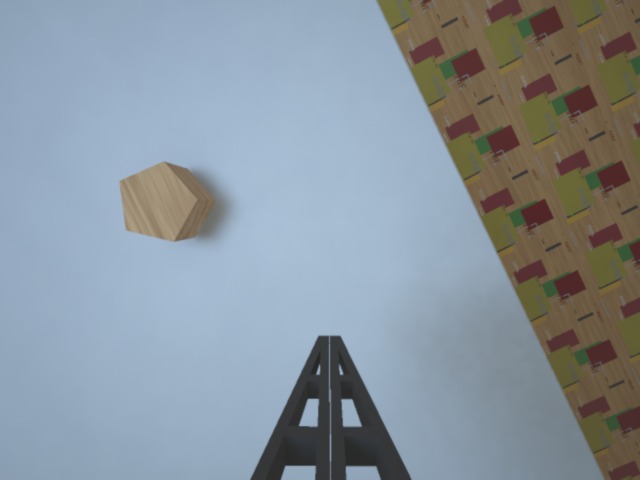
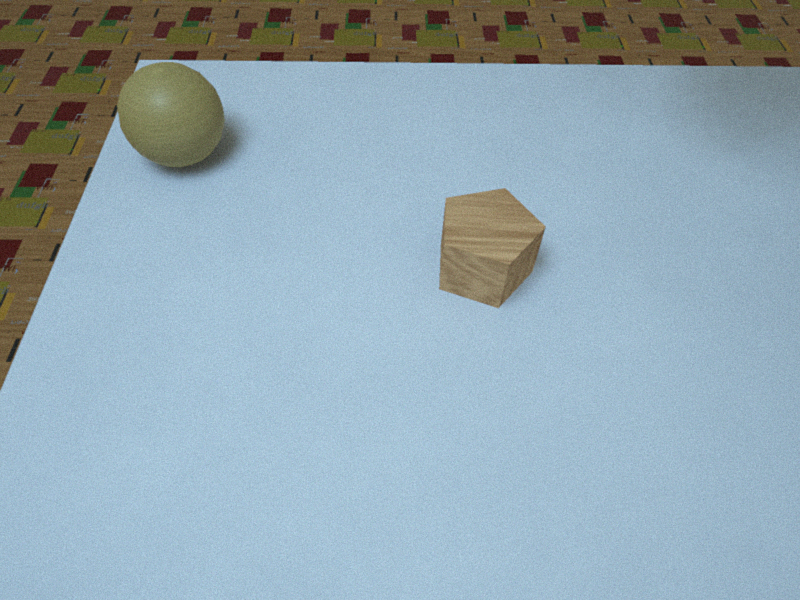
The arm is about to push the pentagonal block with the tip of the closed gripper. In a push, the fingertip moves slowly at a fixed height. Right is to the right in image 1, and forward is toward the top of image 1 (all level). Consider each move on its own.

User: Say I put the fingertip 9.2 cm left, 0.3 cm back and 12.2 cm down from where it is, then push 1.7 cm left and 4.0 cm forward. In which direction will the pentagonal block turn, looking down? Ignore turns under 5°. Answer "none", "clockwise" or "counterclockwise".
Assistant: none

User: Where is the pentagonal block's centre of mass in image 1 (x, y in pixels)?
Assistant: [168, 203]

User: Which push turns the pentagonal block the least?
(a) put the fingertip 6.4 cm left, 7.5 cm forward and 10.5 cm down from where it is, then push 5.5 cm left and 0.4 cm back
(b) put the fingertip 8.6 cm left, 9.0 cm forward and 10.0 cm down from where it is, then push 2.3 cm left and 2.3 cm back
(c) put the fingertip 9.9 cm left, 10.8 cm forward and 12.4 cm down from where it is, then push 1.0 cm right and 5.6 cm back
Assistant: (b)

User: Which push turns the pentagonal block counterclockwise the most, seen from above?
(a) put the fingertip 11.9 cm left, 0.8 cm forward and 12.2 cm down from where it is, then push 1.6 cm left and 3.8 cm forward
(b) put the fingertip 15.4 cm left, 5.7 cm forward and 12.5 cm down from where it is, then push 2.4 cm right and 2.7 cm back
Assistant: (b)
